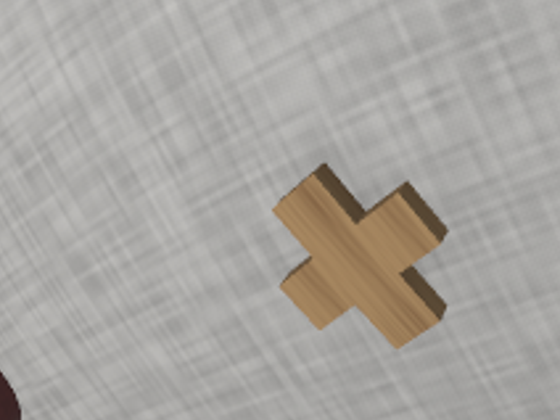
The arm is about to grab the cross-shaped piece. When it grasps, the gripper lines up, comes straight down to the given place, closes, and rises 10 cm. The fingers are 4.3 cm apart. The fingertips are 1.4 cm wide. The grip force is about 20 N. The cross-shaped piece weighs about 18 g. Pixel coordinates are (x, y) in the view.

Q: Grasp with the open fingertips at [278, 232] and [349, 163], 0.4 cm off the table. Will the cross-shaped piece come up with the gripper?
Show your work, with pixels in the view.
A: Way in: clear.
The fingers overlap it by 0.7 cm from their tips.
Width at the pads: 2.4 cm
Once gripped, the pads press on it head-on.
Weight: about 18 g
Center of mass: [360, 258], 2.9 cm horizontally from the middle of where it's gripped
The pads can hold that.
Answer: Yes
